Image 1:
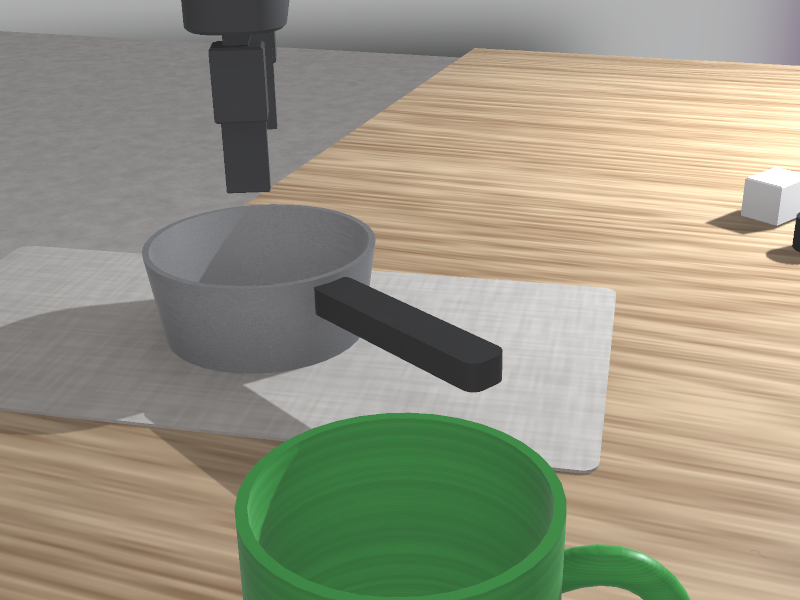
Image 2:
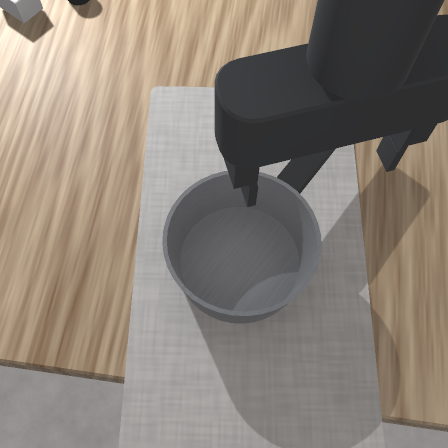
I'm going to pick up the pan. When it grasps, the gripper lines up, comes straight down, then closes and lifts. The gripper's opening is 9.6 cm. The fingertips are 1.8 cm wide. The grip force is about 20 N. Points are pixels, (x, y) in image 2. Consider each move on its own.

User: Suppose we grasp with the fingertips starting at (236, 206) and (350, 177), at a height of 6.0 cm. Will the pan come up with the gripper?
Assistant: No

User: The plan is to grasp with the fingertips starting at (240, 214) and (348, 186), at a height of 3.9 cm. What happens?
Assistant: It swings in the fingers, since they grip too far from its center of mass.

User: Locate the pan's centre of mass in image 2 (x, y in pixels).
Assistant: (246, 245)
